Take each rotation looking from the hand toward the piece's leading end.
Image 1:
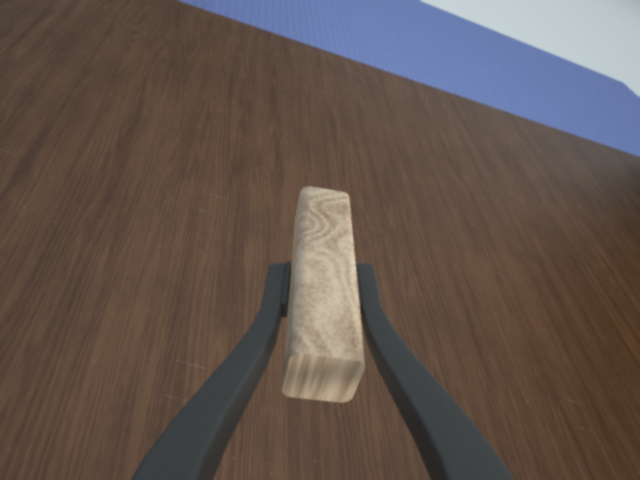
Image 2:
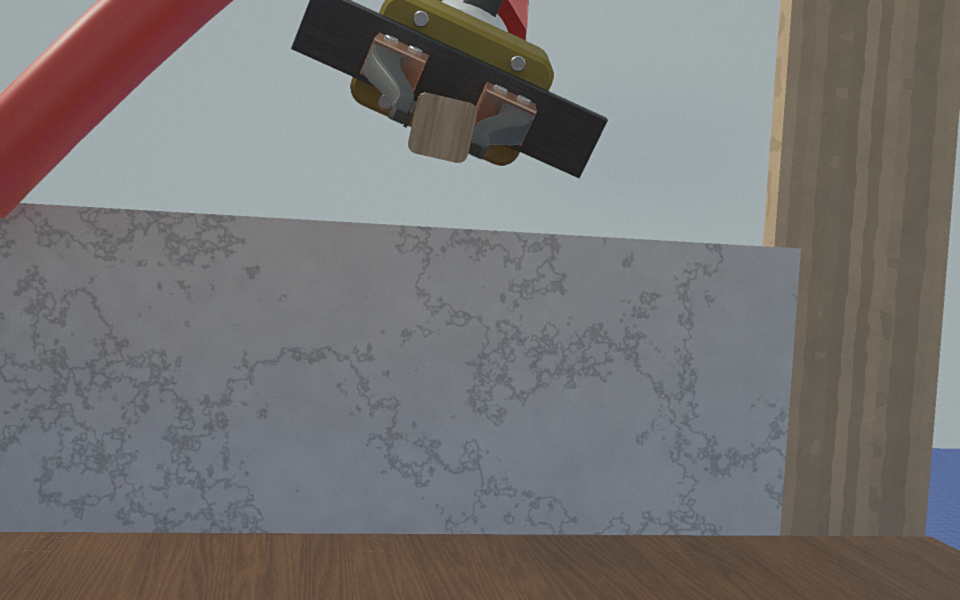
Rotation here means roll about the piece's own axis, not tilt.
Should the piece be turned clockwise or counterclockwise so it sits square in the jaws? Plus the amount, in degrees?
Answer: 11° counterclockwise
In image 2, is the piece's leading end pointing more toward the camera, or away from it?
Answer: Toward
